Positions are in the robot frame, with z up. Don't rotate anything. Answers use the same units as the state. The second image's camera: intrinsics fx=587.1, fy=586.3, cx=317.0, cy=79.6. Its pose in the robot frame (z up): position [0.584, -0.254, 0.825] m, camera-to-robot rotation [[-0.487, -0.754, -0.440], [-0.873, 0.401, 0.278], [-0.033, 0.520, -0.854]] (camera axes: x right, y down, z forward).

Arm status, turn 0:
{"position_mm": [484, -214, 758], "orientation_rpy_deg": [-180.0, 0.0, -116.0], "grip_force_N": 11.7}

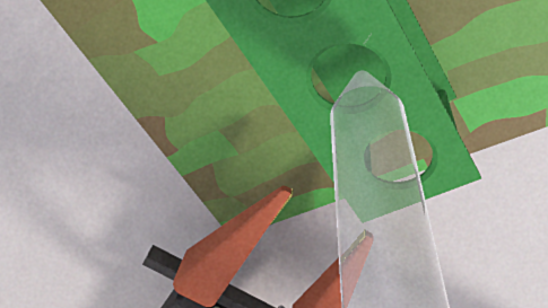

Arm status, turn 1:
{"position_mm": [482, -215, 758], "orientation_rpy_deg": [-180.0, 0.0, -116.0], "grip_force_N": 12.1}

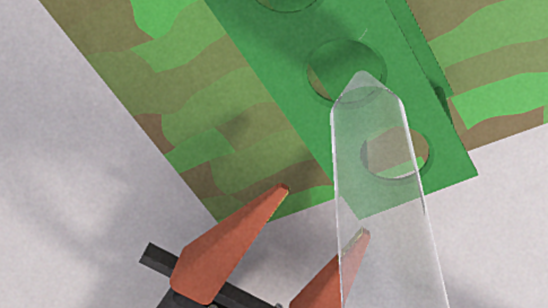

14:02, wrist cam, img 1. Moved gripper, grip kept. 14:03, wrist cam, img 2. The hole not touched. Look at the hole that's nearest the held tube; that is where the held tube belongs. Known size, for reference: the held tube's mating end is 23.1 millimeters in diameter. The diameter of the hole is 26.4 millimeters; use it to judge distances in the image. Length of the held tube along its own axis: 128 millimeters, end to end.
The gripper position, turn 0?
[484, -214, 758]
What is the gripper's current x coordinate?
482
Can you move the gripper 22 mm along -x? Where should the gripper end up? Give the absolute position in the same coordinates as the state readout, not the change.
[460, -215, 758]
